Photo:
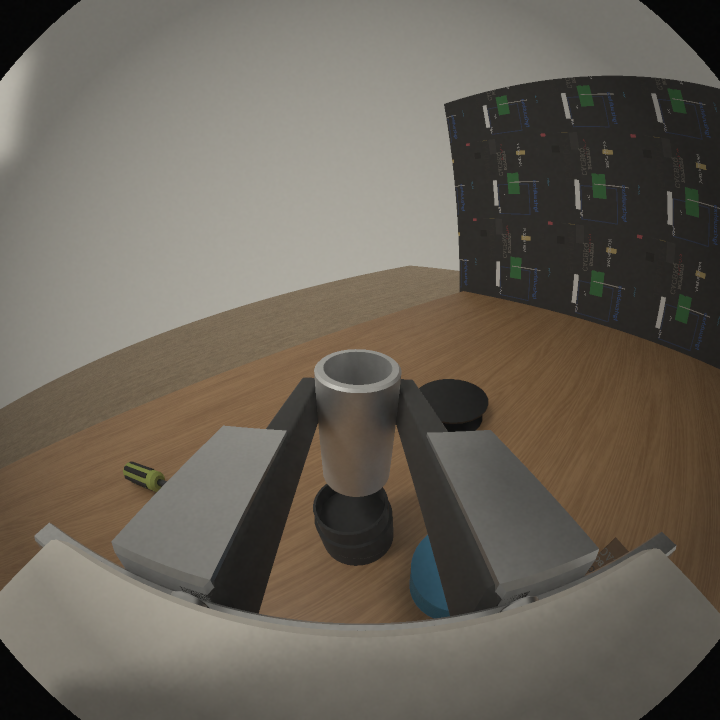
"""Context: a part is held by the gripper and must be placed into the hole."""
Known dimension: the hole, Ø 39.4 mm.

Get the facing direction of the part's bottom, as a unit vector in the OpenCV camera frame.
[-0.02, 0.89, 0.45]
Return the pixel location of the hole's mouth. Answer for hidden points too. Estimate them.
[350, 502]
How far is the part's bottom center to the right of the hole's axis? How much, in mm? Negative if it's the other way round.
+6.8
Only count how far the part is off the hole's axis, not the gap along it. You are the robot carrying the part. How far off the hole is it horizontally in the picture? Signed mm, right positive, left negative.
+6.8 mm
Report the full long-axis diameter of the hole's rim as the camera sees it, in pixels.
70
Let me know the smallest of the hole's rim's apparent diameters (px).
54
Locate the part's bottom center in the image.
[356, 470]
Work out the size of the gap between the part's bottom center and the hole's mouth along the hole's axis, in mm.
24.5
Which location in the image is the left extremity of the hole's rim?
[315, 508]
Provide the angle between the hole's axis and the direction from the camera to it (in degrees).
36
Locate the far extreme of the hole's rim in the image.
[345, 477]
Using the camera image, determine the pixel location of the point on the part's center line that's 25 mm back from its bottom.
[356, 434]
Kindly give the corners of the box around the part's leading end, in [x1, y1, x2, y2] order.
[323, 447, 389, 496]
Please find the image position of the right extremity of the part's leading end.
[388, 466]
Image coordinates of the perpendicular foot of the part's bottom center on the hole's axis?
[343, 475]
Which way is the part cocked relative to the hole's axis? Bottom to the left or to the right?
Left
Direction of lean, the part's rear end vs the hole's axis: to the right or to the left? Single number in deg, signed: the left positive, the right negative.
-7
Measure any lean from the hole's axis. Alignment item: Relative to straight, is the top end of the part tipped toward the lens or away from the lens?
The top end is tipped 2° toward the lens.
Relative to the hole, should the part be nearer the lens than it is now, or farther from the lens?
Nearer
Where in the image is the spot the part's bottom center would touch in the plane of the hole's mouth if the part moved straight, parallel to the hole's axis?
[361, 497]
